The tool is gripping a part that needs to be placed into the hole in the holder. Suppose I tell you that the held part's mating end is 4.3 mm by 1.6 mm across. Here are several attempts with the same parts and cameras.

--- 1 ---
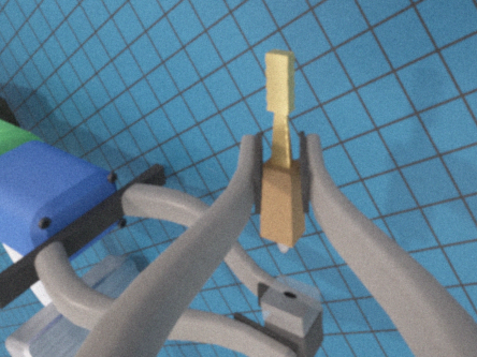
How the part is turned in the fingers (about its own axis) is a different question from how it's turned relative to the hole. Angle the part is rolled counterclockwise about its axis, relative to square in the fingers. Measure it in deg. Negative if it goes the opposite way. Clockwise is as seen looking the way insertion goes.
-29
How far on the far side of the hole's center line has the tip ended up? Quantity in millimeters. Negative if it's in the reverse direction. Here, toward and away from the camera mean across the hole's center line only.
5.0
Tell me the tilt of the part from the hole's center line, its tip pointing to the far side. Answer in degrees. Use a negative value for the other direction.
0
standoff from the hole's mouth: 13.4 mm

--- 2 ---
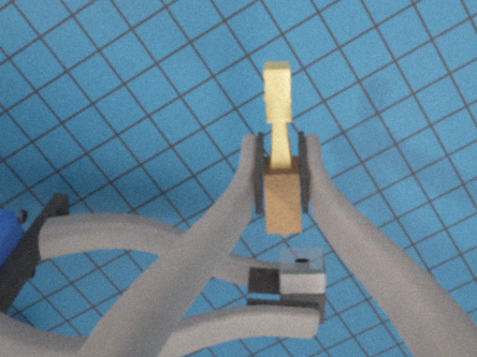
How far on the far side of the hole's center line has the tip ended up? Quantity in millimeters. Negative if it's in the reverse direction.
-0.2
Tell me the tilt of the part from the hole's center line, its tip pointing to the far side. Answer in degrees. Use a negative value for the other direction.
12
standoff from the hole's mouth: 10.3 mm

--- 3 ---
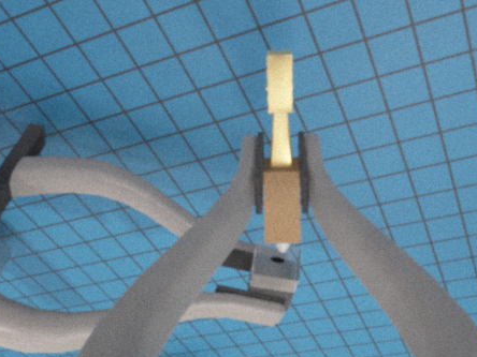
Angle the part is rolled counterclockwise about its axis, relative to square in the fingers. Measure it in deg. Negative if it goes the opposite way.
0
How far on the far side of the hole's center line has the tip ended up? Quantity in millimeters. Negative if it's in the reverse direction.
-2.9
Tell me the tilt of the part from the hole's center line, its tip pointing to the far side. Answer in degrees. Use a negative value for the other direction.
-15
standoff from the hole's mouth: 10.3 mm

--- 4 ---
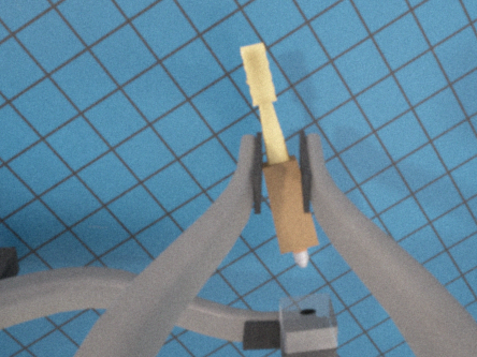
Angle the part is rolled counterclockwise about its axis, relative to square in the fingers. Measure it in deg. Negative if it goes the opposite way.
4
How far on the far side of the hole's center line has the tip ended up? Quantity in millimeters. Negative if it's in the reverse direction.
5.2
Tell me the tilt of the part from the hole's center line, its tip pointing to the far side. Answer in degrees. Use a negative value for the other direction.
-17
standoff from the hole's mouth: 12.2 mm

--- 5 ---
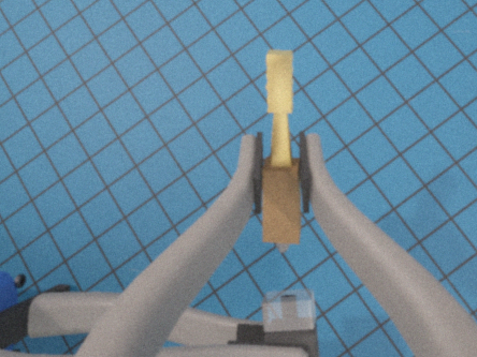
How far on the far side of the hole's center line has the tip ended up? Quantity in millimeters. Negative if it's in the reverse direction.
-1.1
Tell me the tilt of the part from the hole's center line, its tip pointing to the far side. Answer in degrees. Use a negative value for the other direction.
31
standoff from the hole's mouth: 13.7 mm

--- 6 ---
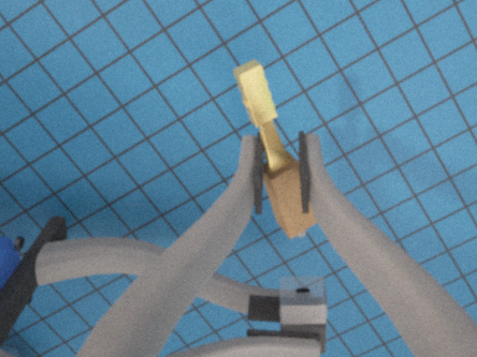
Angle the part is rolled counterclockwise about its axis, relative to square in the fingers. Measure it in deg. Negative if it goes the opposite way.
29
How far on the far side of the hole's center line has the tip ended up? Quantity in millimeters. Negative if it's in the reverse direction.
5.0
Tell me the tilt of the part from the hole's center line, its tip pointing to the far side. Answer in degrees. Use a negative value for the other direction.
11
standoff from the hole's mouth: 18.5 mm

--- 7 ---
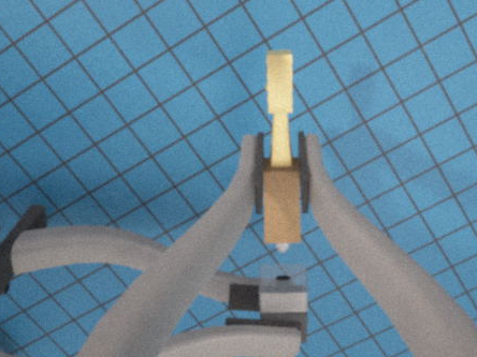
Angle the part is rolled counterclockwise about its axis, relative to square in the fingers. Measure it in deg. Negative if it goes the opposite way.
0
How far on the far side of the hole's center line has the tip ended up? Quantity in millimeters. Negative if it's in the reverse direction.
0.0
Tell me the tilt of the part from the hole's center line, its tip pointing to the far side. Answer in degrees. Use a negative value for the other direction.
0
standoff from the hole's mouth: 10.8 mm

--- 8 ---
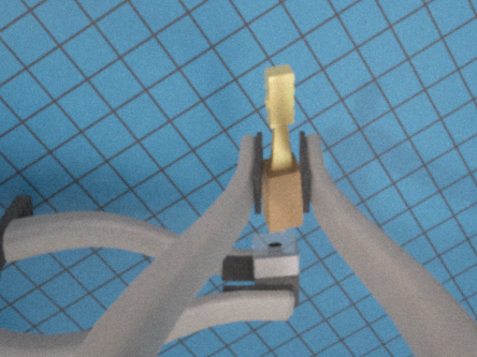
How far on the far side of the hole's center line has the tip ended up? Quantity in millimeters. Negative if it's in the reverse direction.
-2.7
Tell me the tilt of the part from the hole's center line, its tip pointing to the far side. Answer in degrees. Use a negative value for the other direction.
15
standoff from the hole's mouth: 7.8 mm
